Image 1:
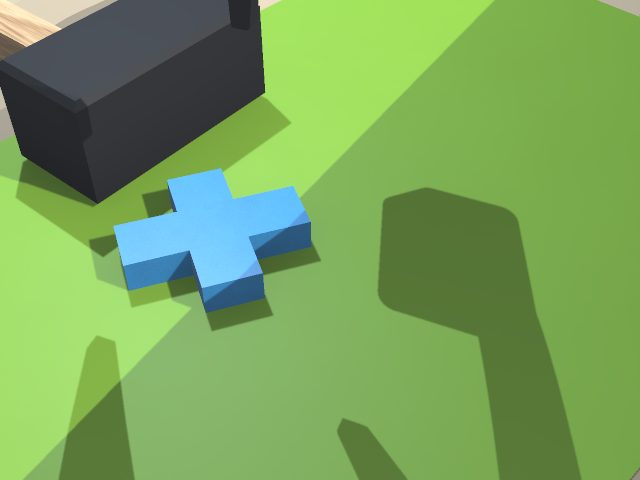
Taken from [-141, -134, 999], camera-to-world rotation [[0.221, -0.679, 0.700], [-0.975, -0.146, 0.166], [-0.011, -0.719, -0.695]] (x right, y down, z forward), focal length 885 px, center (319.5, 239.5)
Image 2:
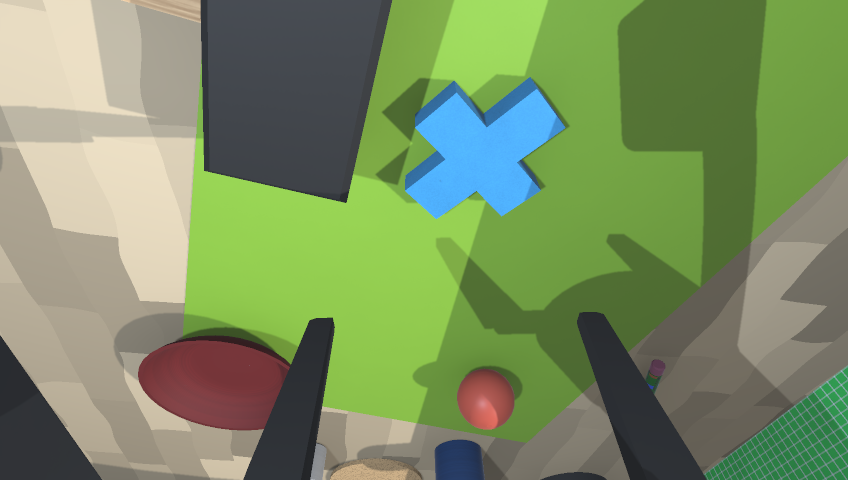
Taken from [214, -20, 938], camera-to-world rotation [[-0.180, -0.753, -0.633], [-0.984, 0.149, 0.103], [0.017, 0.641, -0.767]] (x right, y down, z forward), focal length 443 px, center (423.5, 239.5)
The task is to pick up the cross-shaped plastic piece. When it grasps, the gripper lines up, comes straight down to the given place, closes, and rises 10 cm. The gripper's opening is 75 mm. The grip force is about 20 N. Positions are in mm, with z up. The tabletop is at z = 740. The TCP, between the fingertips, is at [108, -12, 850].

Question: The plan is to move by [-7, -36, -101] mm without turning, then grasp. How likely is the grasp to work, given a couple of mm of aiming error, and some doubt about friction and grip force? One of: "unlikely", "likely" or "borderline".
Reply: borderline
